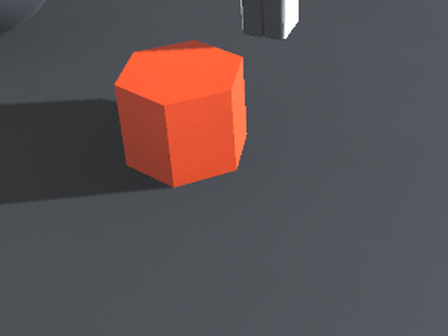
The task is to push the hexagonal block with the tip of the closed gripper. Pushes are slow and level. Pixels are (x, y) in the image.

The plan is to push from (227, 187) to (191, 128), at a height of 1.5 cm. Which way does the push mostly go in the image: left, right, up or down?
up

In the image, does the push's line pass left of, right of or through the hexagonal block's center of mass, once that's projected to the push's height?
Through it

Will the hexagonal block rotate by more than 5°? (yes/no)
no
